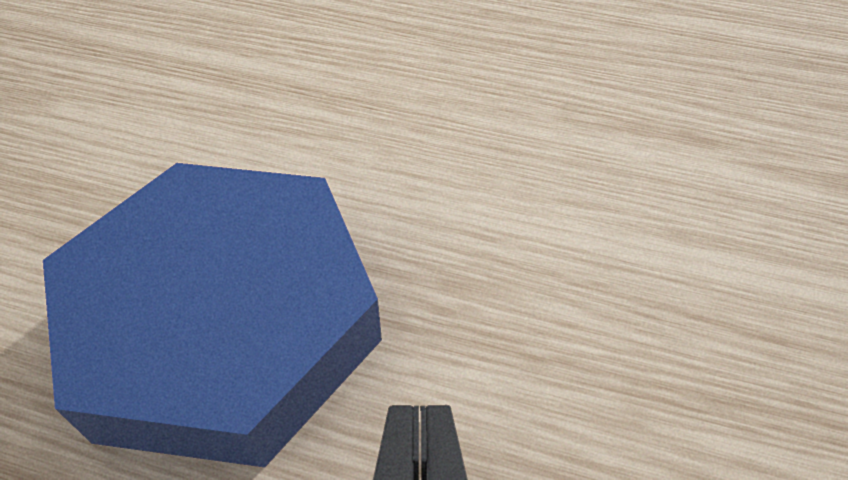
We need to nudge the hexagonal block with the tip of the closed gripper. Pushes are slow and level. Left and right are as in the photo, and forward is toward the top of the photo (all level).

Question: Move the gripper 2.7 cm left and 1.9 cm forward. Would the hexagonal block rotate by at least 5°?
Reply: No
